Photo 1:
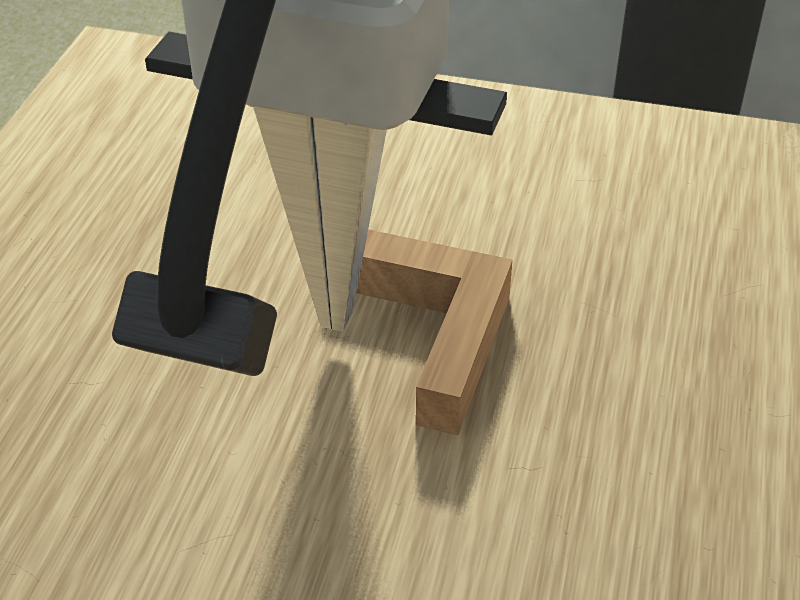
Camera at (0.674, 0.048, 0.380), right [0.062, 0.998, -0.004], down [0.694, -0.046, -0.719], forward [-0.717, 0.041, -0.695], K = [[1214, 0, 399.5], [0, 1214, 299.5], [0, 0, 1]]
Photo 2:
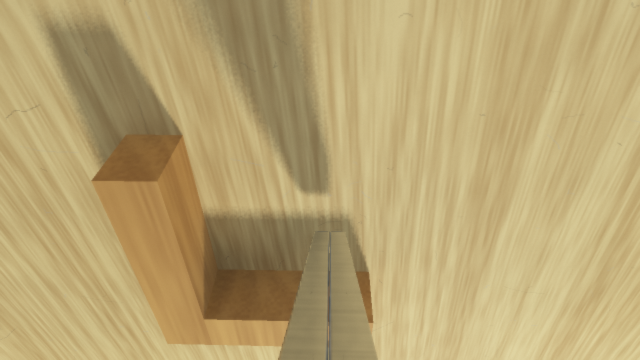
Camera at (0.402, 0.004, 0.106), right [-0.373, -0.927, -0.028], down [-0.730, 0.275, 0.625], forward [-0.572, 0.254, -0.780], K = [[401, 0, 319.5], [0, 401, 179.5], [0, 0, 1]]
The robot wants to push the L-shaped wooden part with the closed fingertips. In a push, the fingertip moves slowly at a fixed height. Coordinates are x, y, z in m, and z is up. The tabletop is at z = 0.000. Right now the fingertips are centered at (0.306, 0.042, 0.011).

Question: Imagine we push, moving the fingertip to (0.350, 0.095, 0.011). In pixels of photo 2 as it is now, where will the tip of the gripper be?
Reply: (121, 191)

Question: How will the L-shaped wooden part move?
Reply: It slides, and turns counterclockwise by about 25° (seen from above).

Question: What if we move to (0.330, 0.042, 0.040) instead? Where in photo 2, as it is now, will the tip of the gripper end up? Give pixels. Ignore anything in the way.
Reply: (295, 264)

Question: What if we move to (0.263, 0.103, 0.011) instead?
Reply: (236, 336)

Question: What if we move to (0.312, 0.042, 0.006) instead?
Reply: (324, 217)

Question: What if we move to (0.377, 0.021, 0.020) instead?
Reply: (304, 32)
